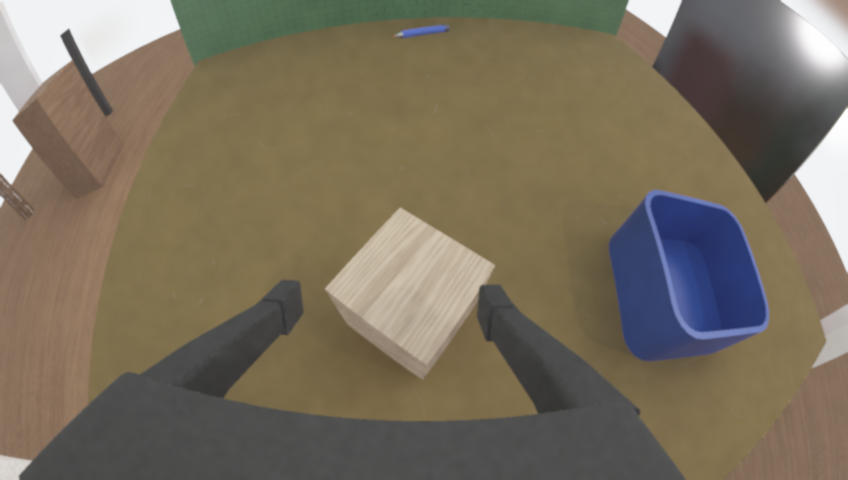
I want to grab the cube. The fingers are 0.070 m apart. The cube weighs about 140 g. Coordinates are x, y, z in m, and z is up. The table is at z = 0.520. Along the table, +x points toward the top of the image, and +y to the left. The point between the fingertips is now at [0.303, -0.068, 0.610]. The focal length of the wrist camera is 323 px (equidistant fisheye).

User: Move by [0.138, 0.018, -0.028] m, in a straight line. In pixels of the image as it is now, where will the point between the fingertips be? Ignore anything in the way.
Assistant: [378, 127]

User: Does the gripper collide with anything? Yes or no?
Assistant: No

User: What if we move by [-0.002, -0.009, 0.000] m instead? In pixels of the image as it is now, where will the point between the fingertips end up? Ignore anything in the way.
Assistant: [410, 305]

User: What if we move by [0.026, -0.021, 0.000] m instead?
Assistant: [441, 244]
